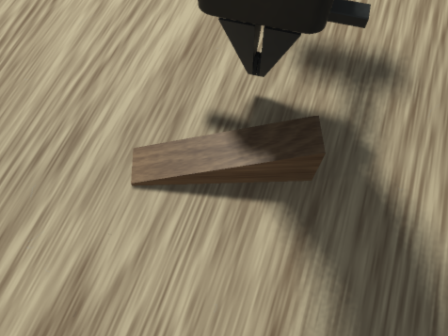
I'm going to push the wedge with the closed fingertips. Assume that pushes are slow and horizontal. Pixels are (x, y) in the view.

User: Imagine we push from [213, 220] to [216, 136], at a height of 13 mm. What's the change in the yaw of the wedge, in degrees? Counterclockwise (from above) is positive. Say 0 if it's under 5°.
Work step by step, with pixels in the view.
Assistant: In the view, it goes mostly up.
The center of mass is at [246, 155].
The push's line passes left of the center of mass.
Pushing up, left of the center of mass, turns it clockwise.
Answer: -32
